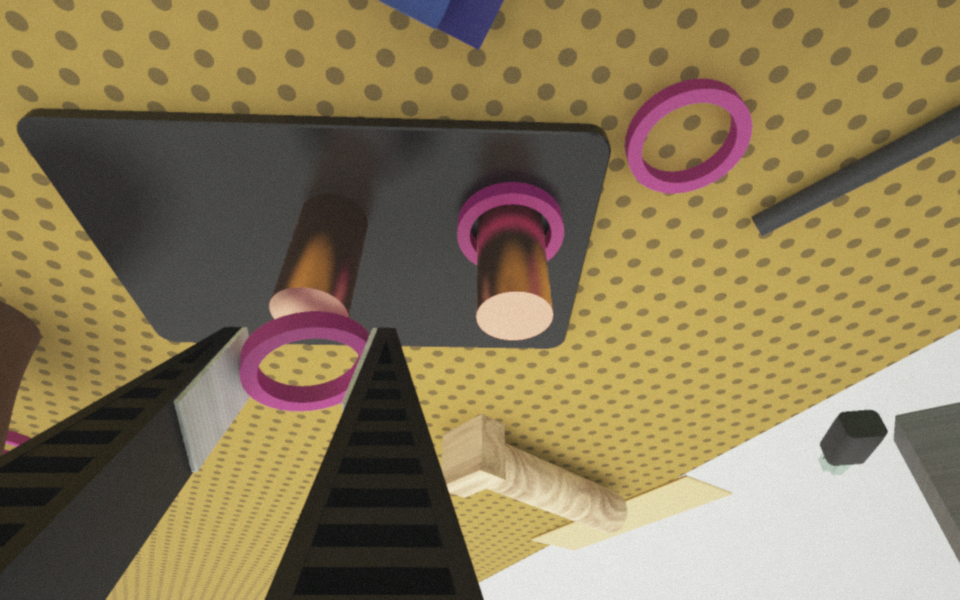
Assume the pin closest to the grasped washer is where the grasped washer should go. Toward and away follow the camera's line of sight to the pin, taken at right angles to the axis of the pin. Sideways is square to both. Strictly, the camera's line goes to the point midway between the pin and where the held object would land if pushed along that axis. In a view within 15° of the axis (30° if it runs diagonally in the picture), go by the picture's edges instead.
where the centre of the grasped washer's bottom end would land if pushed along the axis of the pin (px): (318, 321)
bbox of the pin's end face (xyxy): [269, 287, 348, 336]
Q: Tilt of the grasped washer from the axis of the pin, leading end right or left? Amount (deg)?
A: left, 13.9°
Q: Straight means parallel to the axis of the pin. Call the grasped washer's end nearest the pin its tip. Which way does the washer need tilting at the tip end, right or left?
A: Right
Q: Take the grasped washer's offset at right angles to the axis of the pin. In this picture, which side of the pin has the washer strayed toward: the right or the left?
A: It has strayed toward the right.
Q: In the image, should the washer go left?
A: Yes
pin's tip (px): (309, 313)
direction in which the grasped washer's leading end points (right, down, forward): [-0.28, -0.69, 0.66]
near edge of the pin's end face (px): (315, 289)
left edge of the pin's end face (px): (269, 303)
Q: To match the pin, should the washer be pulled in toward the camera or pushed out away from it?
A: Pulled in
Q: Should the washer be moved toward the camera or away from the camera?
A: toward the camera
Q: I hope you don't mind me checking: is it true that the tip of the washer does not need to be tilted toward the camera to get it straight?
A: No
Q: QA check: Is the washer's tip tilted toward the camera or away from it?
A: The tip is tilted 9.1° away from the camera.
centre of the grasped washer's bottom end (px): (309, 355)
